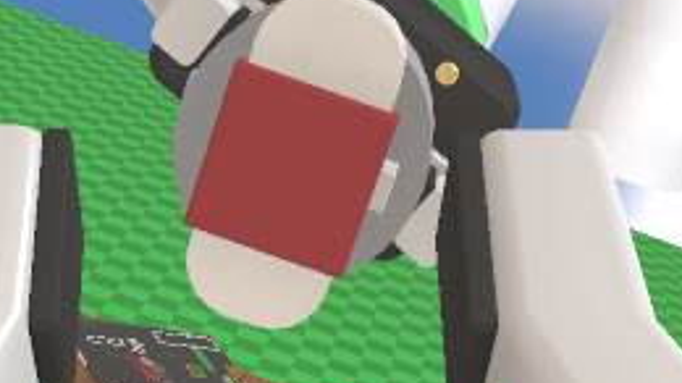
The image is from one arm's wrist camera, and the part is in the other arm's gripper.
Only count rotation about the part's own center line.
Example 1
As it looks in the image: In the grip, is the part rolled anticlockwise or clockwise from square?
anticlockwise
